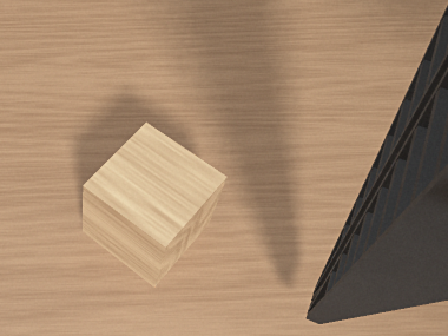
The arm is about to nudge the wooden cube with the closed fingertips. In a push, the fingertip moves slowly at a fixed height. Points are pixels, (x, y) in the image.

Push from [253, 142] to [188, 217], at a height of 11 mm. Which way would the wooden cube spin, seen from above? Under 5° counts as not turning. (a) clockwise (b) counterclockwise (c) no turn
a
